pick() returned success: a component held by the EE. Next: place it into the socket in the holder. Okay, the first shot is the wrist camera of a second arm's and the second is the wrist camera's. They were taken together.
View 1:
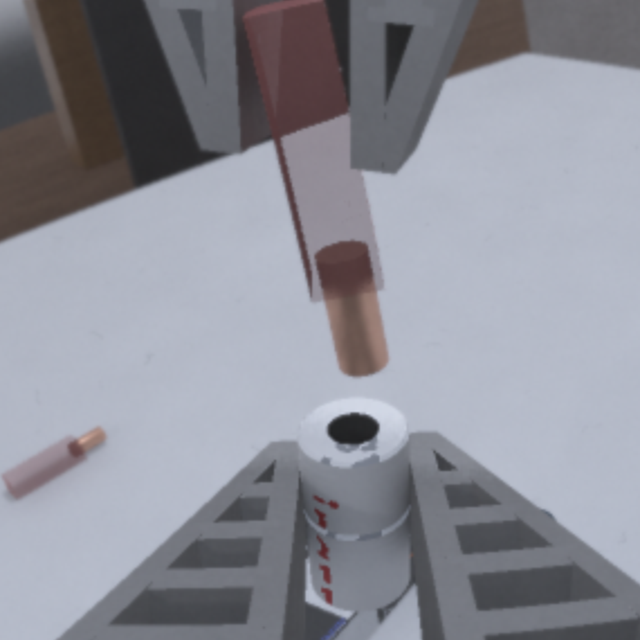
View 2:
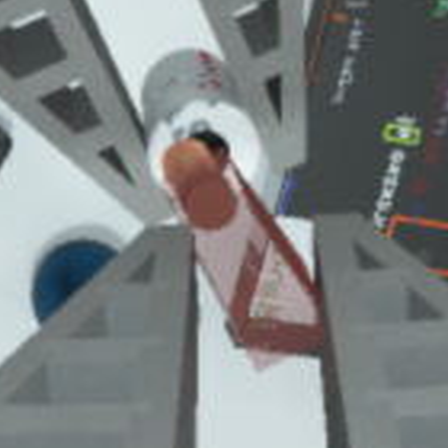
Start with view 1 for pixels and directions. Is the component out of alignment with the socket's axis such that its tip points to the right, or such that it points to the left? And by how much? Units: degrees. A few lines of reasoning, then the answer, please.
Tip at x=364, y=364
30 mm back along its center line: x=299, y=67
If it were straight, that would be at x=341, y=65
The difference has a component of 42.8 px to the left
At about 11.53 px/mm, that's 42.8 / 11.53 = 3.7 mm
Its rear end leans asin(3.7 / 30) = 7° that way, so its tip points to the right
Final answer: right, 7°
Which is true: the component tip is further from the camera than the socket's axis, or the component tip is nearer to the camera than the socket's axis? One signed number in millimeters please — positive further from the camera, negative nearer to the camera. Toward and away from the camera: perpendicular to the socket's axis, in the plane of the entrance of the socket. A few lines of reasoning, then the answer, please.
View 1: tip at x=364, y=364, socket at x=353, y=428
View 2: tip at x=184, y=161, socket at x=204, y=154
Let g be the gap along the axis, d the offset away from view 1's camera, and s the offset to the right in view 1
s ≈ 1.6 mm
In view 1 it looks 6.3 mm out along the axis: 0.8 g + 0.6 d - 0.01 s = 6.3
In view 2 it looks 0.1 mm out along the axis: 0.34 g + 0.93 d + 0.13 s = 0.1
Solving: g = 11.0 mm, d = -4.1 mm
Final answer: -4.1
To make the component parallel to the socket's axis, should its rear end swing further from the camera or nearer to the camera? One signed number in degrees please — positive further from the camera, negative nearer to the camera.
-4
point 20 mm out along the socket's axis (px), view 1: x=341, y=265
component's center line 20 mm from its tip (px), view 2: x=232, y=238
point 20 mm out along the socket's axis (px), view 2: x=222, y=223
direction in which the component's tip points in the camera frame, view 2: [-0.09, -0.24, 0.97]
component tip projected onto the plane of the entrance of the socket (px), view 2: x=177, y=128
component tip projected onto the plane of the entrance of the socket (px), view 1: x=368, y=450
